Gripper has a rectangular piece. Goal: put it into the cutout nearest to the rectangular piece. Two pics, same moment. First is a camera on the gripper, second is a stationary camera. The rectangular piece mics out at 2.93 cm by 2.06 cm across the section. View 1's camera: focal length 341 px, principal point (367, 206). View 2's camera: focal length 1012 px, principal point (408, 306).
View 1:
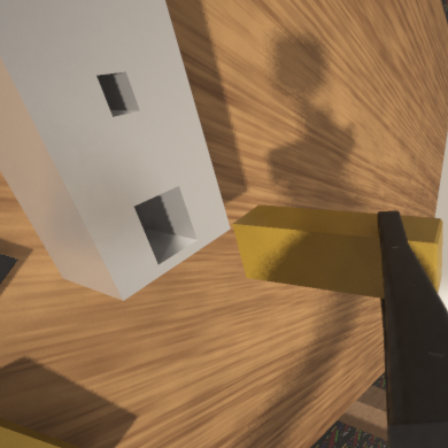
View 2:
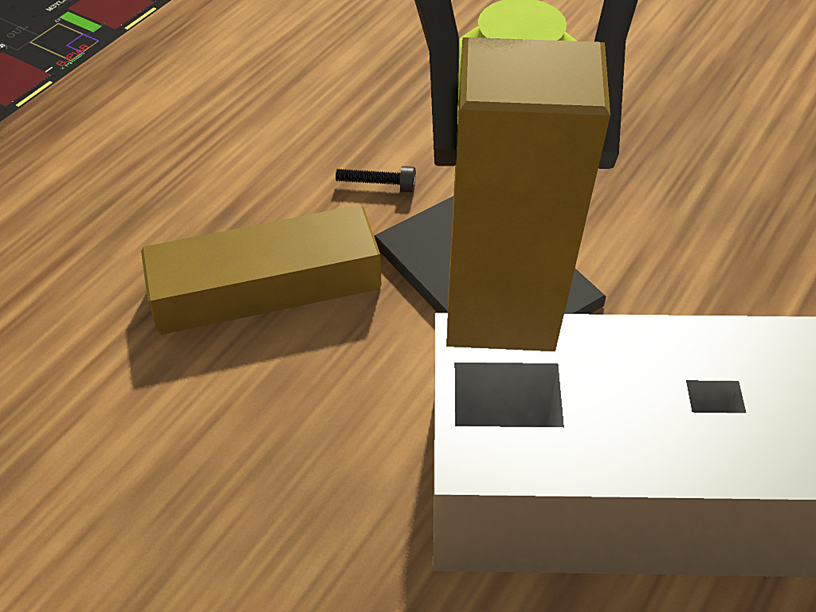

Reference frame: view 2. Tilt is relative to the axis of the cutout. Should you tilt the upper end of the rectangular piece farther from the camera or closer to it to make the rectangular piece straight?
farther

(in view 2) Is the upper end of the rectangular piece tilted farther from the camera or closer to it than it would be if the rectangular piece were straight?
closer

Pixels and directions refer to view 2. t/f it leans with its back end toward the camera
true

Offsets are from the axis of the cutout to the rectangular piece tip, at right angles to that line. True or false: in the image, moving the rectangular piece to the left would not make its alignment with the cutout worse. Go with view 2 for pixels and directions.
False

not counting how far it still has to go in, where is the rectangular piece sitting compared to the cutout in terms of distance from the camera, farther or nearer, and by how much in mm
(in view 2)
nearer, 8 mm

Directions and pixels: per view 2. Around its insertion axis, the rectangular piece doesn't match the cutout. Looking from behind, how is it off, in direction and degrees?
Clockwise by 2°

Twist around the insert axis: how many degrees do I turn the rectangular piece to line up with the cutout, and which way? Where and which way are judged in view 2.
2°, counterclockwise

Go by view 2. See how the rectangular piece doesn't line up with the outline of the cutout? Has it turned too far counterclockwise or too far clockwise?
clockwise
